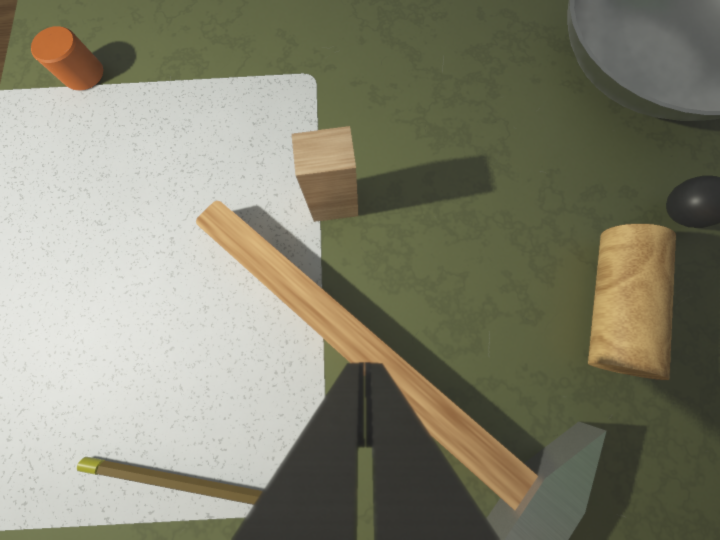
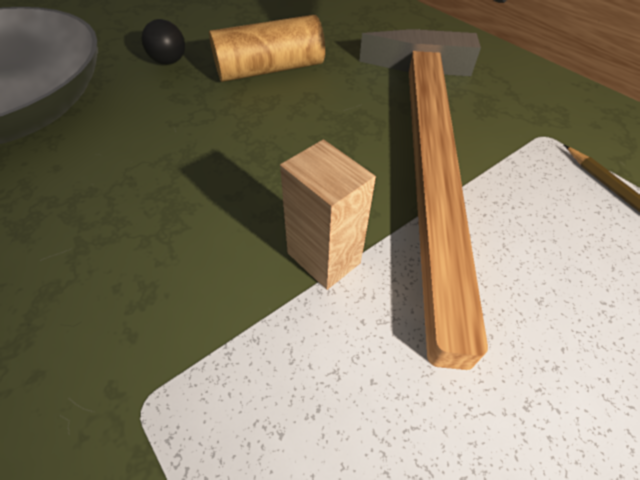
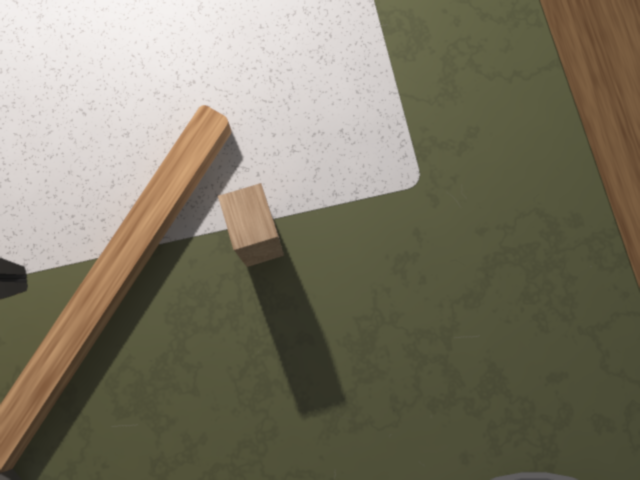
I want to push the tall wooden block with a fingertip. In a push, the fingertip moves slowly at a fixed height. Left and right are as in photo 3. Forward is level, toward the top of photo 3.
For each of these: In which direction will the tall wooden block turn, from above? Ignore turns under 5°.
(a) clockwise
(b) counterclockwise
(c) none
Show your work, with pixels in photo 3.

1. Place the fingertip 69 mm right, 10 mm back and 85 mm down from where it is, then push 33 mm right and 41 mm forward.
Center of mass: (253, 227)
Path: (199, 314) to (255, 247)
Looking along the push, its line passes 5 mm right of the center of mass.
Pushing on the right turns it counterclockwise.
Answer: b
